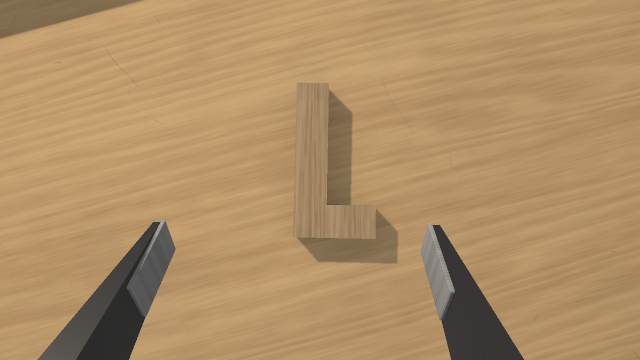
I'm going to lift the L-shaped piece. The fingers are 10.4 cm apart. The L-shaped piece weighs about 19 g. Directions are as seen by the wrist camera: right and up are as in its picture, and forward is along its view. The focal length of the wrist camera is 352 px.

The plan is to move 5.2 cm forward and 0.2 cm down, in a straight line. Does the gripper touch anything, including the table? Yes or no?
No
